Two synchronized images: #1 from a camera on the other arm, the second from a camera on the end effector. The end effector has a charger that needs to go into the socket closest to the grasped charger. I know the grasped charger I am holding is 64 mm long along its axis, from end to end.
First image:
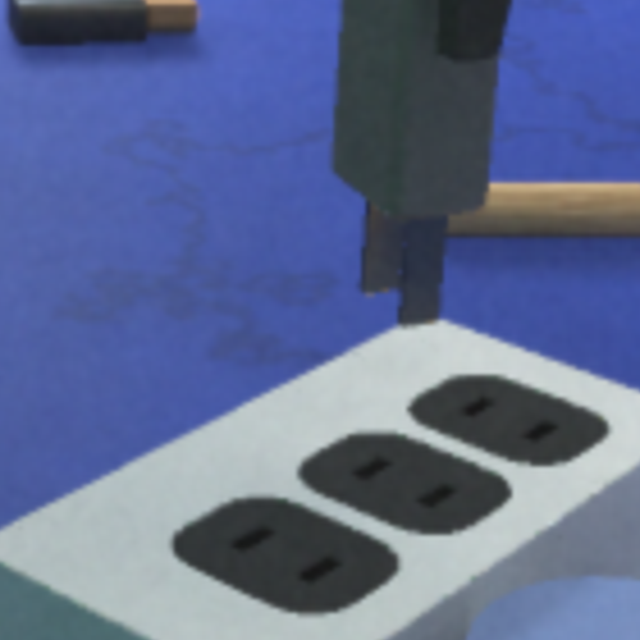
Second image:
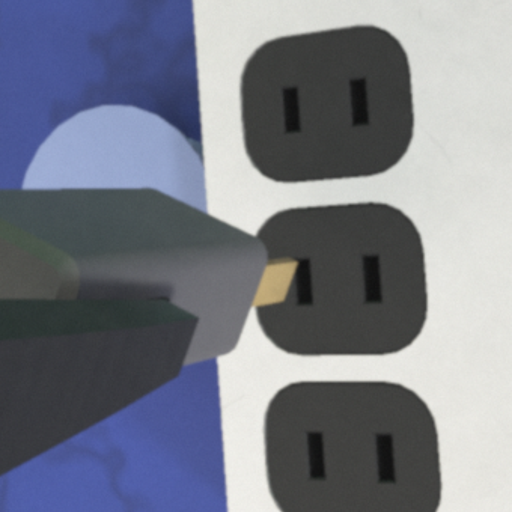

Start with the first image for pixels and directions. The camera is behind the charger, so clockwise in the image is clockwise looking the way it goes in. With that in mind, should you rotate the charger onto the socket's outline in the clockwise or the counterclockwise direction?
Rotate it in the counterclockwise direction.
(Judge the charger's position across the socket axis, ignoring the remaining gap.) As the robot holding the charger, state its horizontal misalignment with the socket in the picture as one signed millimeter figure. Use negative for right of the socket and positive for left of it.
+2.9 mm
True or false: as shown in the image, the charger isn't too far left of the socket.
False
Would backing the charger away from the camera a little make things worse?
No
